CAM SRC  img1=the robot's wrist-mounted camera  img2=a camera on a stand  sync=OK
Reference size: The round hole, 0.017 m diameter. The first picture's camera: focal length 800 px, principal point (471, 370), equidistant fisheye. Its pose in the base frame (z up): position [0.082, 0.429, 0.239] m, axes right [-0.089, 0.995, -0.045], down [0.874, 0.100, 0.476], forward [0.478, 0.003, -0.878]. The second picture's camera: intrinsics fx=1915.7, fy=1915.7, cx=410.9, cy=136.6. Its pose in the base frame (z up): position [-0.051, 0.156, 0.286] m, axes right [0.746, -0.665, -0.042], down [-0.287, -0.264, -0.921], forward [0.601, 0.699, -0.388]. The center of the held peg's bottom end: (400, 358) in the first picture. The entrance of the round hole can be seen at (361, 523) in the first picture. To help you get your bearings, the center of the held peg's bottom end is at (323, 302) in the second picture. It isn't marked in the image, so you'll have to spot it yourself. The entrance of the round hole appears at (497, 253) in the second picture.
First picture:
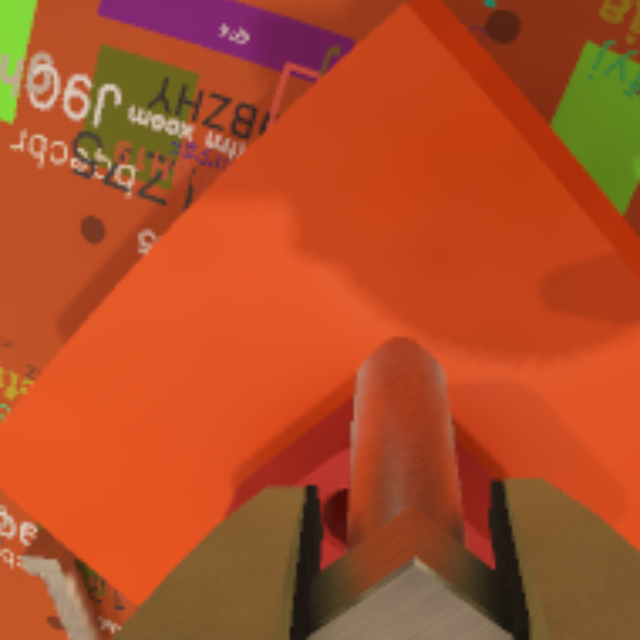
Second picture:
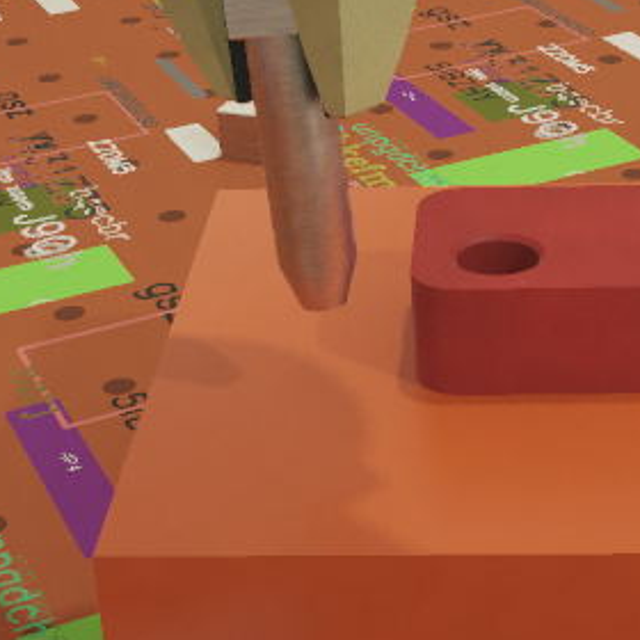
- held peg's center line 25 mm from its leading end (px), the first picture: (402, 440)
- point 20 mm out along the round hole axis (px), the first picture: (345, 590)
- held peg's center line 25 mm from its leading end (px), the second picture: (306, 179)
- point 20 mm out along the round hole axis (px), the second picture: (495, 163)
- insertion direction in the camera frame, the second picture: [0.04, 0.92, 0.39]
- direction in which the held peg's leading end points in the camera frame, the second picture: [0.12, 0.95, 0.28]
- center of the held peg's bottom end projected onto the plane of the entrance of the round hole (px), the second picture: (324, 310)
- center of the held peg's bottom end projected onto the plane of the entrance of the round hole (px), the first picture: (401, 354)

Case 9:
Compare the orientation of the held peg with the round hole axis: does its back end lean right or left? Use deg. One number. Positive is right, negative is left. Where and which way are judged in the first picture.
+8

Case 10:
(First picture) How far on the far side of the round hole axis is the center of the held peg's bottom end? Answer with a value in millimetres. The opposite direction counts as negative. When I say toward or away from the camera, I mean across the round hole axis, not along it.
-40.5

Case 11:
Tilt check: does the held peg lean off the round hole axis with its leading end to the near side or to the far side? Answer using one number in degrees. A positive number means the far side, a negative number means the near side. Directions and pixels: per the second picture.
-7
